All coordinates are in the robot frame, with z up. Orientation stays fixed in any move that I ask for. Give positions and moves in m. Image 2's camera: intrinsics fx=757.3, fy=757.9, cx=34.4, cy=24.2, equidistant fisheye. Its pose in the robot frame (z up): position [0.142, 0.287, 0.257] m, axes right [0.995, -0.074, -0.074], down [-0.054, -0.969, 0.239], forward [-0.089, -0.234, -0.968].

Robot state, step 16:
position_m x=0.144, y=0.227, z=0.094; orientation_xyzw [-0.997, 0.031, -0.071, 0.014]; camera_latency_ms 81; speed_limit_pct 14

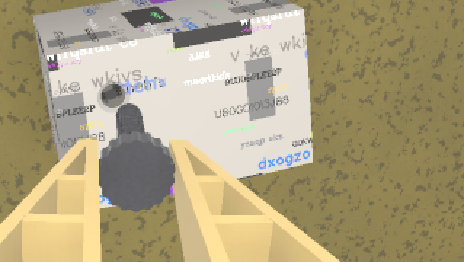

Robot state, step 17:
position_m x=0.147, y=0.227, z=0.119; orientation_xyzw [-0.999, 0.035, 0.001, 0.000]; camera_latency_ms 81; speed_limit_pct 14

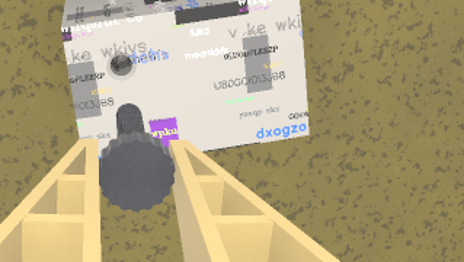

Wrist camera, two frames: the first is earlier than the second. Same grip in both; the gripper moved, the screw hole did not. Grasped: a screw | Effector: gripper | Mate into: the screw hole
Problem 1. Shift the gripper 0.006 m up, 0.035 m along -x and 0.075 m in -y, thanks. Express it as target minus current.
x=-0.035, y=-0.075, z=0.006
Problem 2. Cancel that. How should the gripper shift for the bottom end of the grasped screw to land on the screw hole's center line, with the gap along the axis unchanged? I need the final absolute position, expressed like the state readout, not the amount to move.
x=0.147, y=0.225, z=0.119
